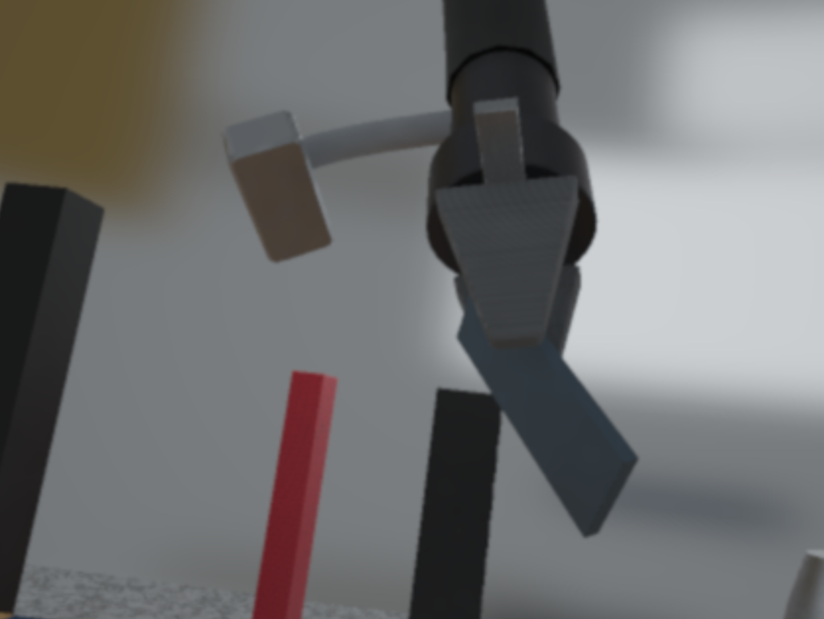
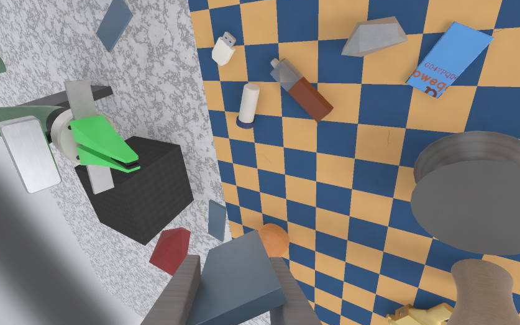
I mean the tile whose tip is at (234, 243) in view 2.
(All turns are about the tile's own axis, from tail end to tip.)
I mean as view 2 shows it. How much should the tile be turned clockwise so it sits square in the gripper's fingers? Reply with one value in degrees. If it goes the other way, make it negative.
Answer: 24
